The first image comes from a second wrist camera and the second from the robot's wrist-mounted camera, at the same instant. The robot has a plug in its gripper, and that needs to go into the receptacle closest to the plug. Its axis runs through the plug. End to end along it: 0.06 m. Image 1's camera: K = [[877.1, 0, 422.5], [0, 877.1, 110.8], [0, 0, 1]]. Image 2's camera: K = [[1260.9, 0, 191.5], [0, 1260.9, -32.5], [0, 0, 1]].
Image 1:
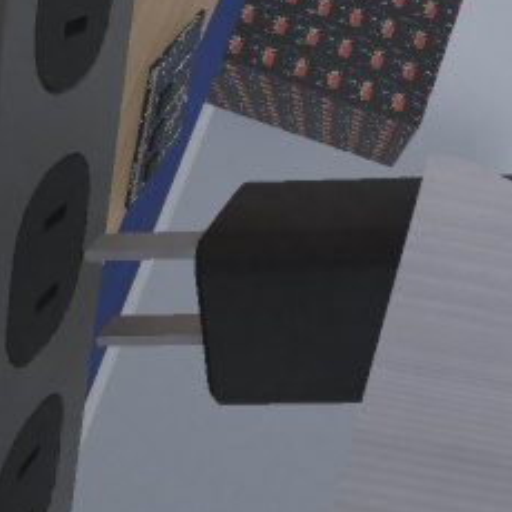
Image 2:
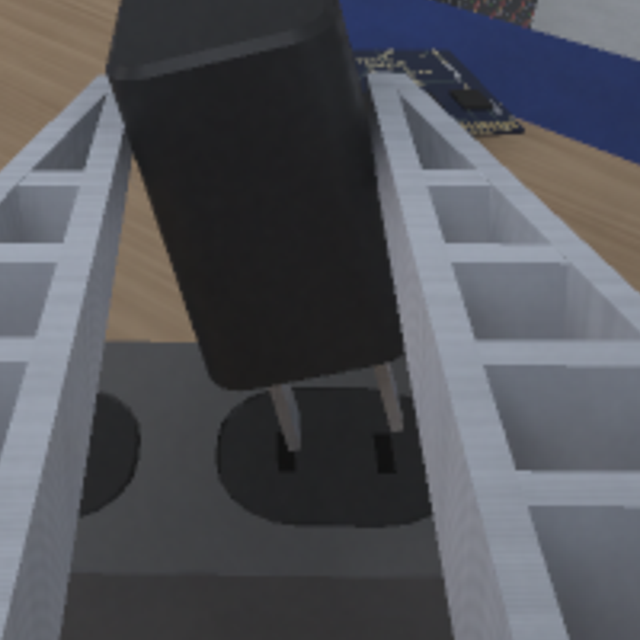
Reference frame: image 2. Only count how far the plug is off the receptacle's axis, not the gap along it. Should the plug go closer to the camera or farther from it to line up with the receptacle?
Farther

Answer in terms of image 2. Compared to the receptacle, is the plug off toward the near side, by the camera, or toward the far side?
Toward the near side, 4.8 mm.

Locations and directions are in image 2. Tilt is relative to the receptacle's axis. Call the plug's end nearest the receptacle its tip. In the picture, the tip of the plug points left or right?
right

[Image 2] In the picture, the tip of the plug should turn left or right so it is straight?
left

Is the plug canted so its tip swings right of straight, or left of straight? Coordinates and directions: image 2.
Right

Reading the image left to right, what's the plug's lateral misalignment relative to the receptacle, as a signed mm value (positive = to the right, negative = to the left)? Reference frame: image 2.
+1.1 mm

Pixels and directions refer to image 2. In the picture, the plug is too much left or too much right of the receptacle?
Too much right
